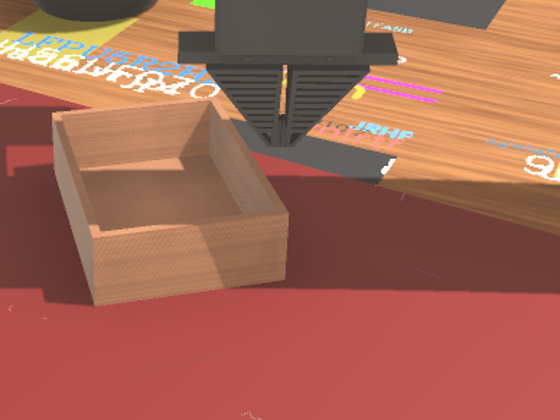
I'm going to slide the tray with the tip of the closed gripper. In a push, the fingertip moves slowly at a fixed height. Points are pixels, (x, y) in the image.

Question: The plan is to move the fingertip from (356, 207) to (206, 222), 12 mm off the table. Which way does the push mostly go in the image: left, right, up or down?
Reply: left

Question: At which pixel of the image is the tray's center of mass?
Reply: (161, 200)

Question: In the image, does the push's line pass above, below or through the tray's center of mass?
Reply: Below it

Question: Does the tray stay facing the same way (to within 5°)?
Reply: No
